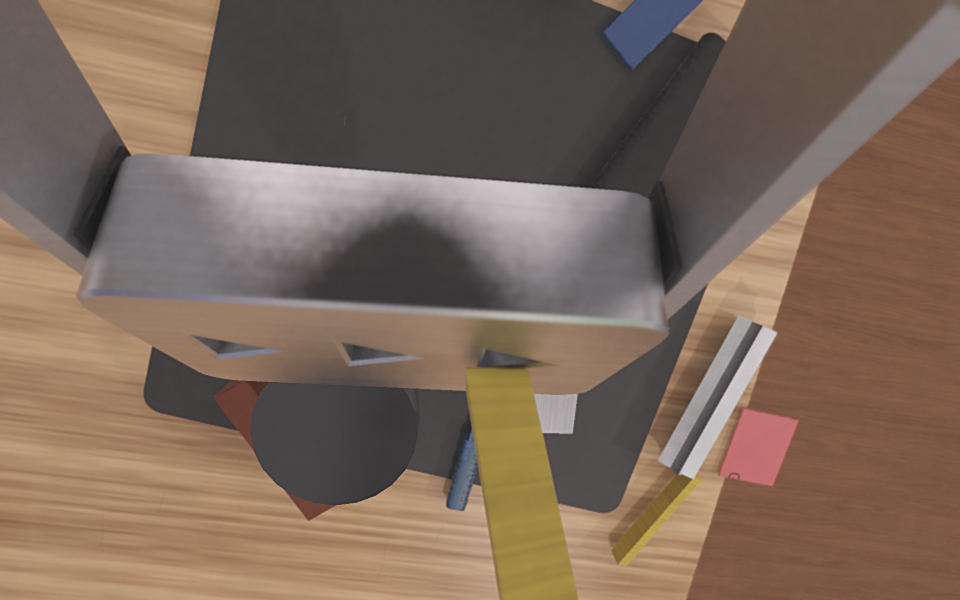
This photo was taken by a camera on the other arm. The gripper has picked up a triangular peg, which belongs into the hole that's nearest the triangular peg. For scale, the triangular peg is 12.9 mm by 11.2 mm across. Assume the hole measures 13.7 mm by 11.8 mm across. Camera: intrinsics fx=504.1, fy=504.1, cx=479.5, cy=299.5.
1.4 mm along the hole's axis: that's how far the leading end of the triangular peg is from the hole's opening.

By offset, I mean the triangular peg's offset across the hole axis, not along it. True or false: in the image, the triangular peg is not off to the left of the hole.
False

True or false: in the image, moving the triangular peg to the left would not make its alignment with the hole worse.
False

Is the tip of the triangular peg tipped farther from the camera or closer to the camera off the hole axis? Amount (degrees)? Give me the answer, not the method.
3° farther

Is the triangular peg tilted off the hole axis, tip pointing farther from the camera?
yes
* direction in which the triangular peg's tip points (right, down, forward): [-0.17, -0.90, 0.41]
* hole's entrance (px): (505, 362)
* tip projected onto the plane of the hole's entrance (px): (486, 365)
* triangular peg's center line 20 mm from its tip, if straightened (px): (483, 497)
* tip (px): (486, 373)
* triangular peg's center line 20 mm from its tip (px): (508, 495)

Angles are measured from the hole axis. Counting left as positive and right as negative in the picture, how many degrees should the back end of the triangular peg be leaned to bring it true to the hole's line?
11°

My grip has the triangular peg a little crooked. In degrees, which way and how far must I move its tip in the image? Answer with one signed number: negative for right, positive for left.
-11°

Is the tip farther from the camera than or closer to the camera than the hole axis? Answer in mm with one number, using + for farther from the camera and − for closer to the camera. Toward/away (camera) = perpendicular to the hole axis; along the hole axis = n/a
2.5

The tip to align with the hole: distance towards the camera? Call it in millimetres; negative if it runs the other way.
2.5

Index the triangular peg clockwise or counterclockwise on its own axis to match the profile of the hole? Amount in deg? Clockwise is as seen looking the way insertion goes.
4° clockwise
